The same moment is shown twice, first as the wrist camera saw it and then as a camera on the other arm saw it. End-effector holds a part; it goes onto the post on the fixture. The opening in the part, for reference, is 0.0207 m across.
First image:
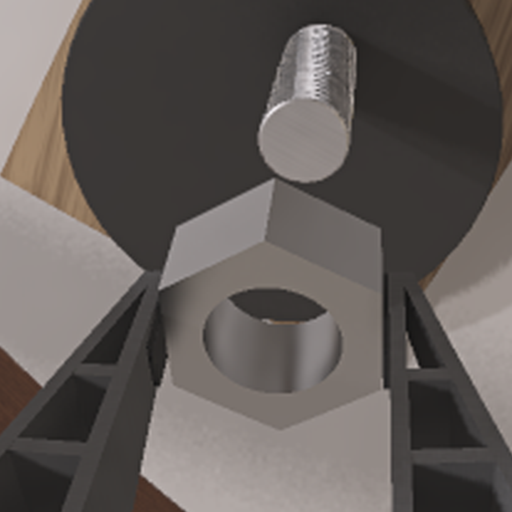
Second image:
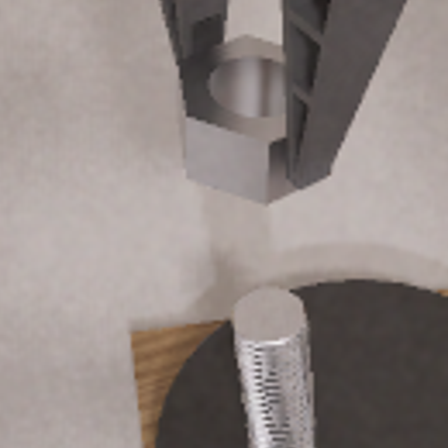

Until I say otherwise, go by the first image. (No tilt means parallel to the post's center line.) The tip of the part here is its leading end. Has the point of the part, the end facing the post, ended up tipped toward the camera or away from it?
Toward the camera
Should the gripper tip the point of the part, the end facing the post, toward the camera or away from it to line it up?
Away from it
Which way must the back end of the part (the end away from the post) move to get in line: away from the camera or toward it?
Toward it
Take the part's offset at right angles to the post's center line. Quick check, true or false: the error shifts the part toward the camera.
False
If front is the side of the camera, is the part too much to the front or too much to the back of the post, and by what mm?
Too much to the back, 1.1 mm.
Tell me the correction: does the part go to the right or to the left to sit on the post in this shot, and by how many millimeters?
To the left, 0.8 millimeters
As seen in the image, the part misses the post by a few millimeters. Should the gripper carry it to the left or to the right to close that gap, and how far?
To the left, 0.8 mm
